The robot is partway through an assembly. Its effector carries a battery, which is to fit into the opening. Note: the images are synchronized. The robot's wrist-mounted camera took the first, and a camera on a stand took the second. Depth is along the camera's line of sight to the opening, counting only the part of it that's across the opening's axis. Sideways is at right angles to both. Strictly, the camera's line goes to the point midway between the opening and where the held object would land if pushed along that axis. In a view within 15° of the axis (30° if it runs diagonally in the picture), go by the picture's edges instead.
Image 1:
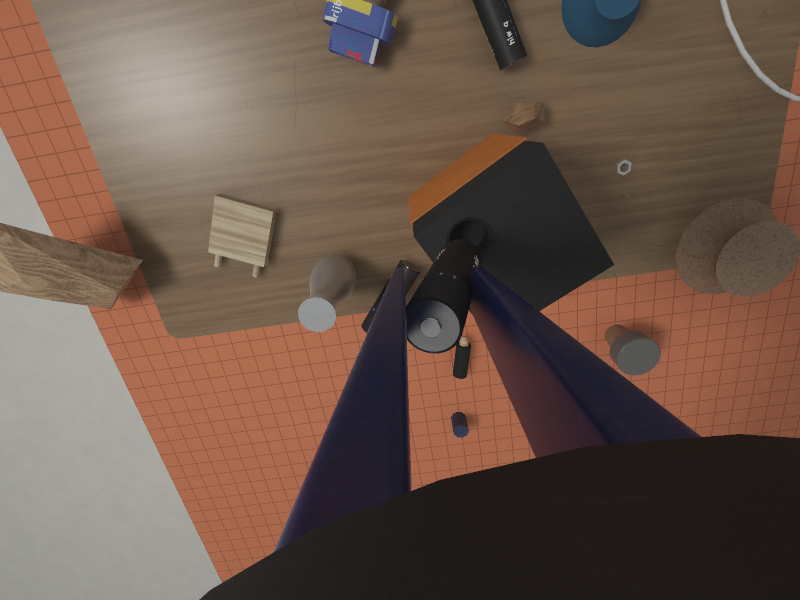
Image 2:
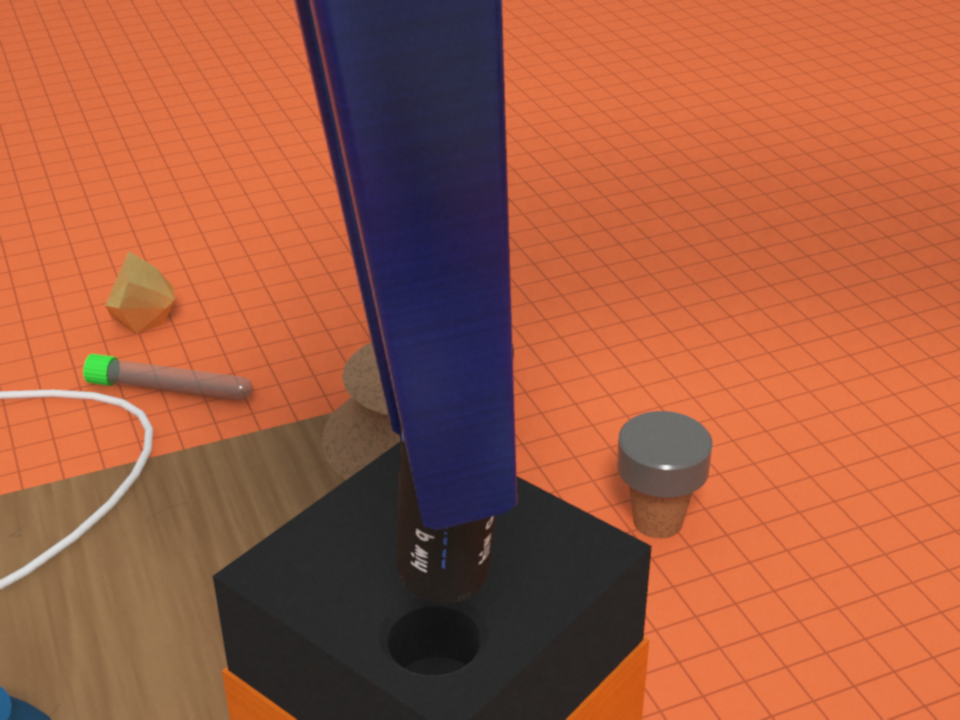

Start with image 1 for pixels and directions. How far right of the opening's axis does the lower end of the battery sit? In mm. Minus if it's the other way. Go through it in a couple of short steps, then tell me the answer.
Tip at (460, 260), opening at (470, 241)
Gap along the axis ≈ 28.2 mm
Pushed straight in, it lands at (453, 242)
Its miss has a component of 16.3 px left
Scale that way ≈ 2.09 px/mm
Offset = 16.3 / 2.09 = 7.8 mm
=> -7.8
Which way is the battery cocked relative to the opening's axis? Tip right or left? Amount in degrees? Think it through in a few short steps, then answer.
Tip at (460, 260)
50 mm back along its center line: (440, 306)
If it were straight, that would be at (479, 307)
The difference has a component of 35.0 px left
At about 3.15 px/mm, that's 35.0 / 3.15 = 11.1 mm
Its back end leans asin(11.1 / 50) = 13° that way, so its tip points right
=> Right, 13 deg
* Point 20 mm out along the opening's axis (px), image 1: (476, 252)
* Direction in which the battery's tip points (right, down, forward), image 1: [0.26, -0.37, 0.89]
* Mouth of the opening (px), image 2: (433, 634)
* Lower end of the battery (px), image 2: (443, 564)
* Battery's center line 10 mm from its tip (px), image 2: (445, 536)
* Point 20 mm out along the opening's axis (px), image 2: (431, 566)
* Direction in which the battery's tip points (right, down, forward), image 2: [-0.06, 0.66, 0.75]
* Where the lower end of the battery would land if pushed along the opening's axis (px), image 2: (446, 662)
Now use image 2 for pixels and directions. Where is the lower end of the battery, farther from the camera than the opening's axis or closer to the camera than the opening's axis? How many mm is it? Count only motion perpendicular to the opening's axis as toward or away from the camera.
Closer, 8.1 mm
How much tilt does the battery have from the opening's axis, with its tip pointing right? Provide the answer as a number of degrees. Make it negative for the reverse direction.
-3
